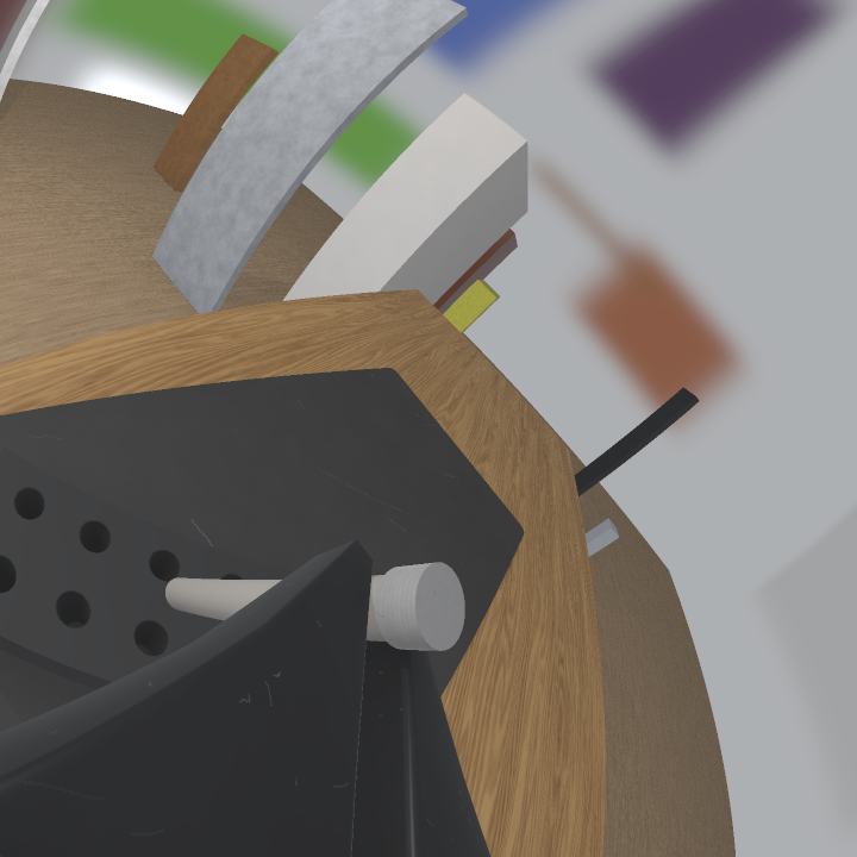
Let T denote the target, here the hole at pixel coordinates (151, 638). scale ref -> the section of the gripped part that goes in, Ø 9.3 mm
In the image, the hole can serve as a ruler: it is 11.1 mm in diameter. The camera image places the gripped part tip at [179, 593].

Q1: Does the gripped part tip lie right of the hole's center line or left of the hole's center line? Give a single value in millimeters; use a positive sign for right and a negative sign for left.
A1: 2
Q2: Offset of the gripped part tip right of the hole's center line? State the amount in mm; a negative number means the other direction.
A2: 2
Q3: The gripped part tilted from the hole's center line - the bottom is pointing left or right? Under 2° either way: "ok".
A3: left
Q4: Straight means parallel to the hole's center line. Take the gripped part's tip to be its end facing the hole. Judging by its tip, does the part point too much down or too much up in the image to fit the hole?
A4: up
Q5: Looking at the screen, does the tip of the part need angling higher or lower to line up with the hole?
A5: Lower
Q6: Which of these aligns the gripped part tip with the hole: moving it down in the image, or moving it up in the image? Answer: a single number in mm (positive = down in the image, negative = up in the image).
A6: 12
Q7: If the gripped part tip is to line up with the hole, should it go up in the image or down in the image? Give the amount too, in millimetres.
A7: 12 mm down
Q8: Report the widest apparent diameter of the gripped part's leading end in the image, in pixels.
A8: 29
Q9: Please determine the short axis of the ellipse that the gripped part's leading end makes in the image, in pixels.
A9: 26
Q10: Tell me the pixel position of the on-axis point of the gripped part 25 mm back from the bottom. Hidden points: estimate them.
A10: [214, 598]
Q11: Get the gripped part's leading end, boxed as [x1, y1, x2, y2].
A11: [165, 579, 192, 608]
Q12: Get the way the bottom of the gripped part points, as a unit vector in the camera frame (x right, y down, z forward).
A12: [-0.82, 0.28, 0.49]
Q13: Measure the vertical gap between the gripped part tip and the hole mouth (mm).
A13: 16
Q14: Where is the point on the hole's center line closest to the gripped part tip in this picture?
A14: [159, 626]
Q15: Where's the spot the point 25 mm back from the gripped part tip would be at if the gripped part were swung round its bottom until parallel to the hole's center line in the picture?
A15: [200, 561]
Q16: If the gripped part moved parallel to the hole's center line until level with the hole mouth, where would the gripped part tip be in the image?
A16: [169, 608]
